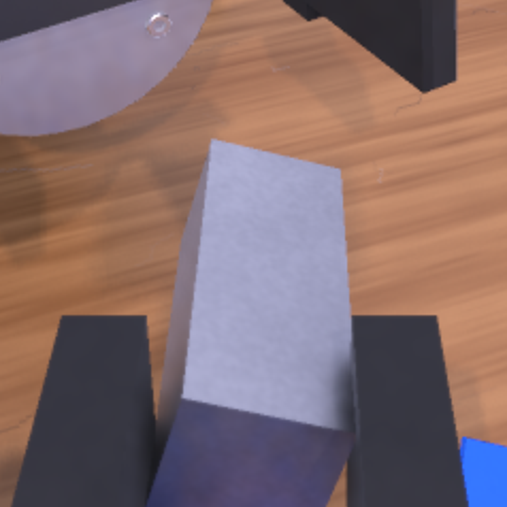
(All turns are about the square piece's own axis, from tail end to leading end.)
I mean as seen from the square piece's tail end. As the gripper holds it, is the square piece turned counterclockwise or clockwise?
Clockwise
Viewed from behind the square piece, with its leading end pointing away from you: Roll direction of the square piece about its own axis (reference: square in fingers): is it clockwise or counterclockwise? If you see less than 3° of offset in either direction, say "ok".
Clockwise
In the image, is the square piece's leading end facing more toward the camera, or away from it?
Away
